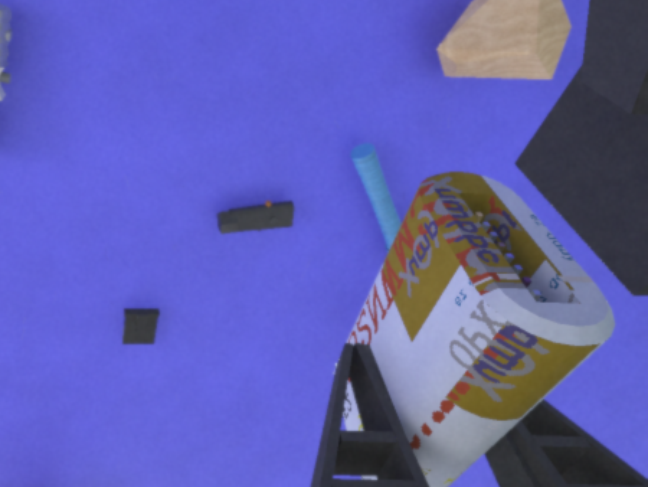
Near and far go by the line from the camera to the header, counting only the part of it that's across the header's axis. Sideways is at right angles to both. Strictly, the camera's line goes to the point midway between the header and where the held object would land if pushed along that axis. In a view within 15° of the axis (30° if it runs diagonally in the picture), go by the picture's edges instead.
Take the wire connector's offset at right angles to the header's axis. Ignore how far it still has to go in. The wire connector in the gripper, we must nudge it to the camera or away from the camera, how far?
Away from the camera, 4.3 mm.
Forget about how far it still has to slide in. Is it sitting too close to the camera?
Yes
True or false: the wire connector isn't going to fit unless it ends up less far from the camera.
False
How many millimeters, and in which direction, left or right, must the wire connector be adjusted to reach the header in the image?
4.5 mm, left
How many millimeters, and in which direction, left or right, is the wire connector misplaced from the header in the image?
4.5 mm, right
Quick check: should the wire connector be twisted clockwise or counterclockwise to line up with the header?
clockwise
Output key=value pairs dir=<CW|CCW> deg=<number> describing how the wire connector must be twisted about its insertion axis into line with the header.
dir=CW deg=3
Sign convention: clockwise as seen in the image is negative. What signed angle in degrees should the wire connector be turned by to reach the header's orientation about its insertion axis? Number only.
-3
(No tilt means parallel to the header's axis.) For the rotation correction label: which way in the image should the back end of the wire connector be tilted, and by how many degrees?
Left, 3°
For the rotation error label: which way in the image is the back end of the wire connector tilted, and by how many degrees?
Right, 3°
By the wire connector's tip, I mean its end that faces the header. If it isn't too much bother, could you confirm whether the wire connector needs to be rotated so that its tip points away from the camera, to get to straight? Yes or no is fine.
No
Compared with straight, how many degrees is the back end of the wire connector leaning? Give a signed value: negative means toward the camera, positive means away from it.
-2°
